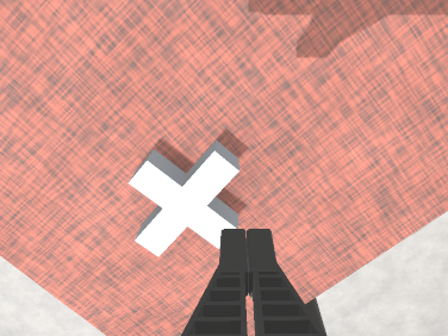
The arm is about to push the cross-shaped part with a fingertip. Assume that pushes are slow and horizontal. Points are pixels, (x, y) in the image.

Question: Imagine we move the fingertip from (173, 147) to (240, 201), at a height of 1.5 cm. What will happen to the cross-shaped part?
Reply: It slides, and turns clockwise by about 50° (seen from above).
